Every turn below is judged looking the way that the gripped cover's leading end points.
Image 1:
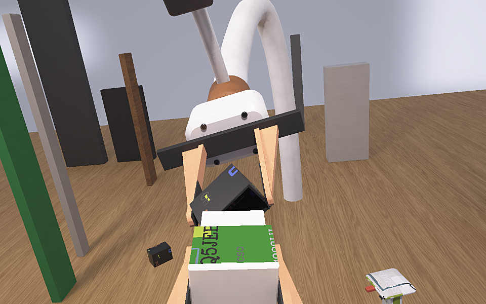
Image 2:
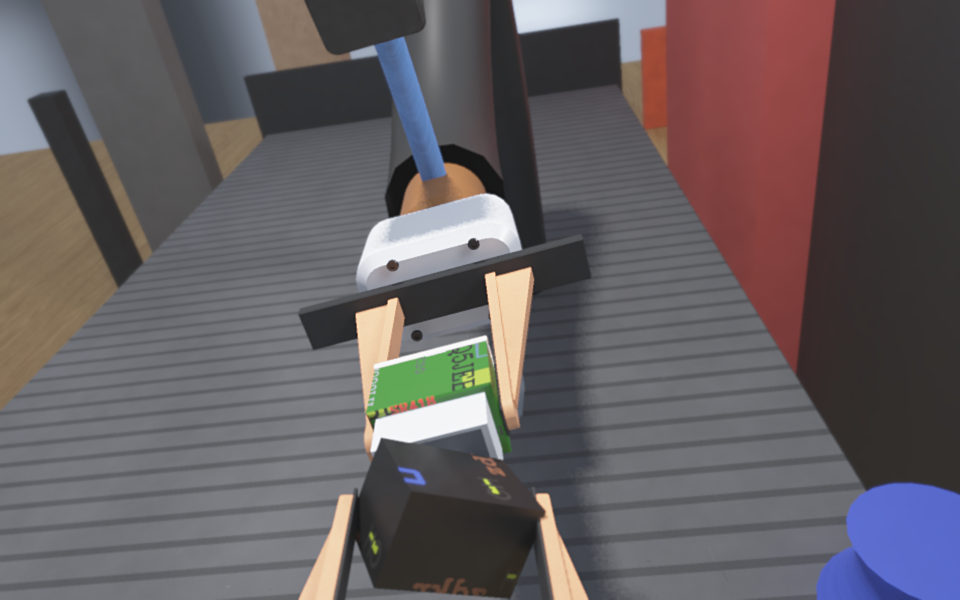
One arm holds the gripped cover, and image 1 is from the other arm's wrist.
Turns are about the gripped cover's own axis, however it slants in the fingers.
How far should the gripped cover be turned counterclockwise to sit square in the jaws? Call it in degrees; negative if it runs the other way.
21

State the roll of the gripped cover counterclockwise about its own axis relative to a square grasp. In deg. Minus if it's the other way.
-21
